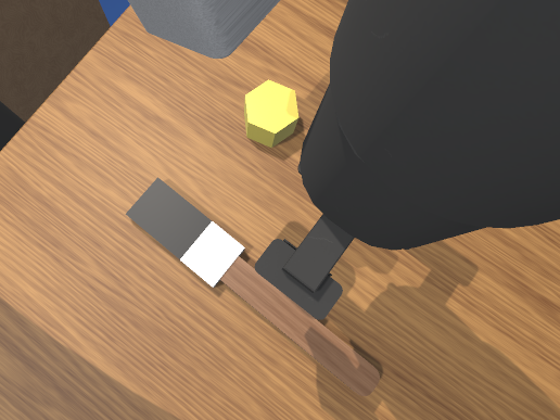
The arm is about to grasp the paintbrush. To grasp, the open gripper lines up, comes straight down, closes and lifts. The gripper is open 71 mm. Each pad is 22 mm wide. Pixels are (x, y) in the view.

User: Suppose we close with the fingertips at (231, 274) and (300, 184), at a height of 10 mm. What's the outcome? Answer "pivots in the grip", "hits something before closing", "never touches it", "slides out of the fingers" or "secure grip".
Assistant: hits something before closing
